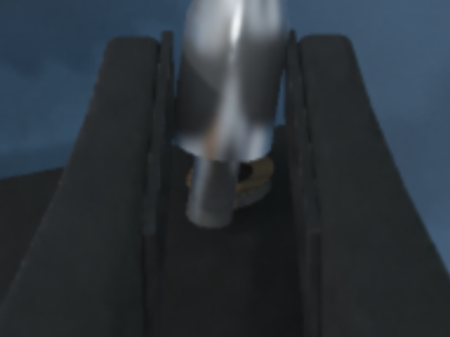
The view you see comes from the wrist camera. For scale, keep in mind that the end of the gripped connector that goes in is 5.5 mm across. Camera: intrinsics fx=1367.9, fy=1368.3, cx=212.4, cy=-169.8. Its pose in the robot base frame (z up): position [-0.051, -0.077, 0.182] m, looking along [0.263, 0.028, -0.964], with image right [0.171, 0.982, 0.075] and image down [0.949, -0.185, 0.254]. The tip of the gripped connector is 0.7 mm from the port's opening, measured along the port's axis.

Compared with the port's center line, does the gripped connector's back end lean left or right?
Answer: Right
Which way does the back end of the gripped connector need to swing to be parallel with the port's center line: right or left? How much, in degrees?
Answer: Left, 18°
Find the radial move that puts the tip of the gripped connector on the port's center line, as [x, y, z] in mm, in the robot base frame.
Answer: [0.0, 3.6, -11.6]
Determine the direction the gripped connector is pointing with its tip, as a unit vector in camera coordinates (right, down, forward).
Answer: [-0.14, 0.97, 0.22]
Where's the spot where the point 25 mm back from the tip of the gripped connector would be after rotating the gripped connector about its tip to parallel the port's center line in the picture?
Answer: (170, 32)
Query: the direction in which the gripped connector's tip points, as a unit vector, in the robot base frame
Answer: [0.95, -0.31, 0.03]
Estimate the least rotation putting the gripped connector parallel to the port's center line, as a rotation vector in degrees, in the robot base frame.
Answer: [0, 2, 18]
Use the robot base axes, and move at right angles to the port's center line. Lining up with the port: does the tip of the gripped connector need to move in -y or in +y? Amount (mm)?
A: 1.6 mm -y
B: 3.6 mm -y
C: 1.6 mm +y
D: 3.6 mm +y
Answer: D
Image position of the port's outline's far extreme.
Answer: (227, 162)
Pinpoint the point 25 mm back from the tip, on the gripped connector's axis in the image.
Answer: (237, 27)
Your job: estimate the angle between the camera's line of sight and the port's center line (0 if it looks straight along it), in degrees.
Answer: 61°
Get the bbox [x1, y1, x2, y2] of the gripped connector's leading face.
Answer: [192, 213, 223, 230]
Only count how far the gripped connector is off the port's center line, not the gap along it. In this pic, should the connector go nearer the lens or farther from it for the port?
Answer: Farther
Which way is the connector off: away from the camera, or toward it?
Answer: toward
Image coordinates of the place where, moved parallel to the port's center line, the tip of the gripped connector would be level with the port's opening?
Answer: (209, 227)
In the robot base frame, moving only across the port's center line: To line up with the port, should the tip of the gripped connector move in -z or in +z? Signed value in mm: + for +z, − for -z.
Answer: -11.6
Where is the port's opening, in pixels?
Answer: (230, 173)
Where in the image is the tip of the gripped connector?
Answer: (208, 221)
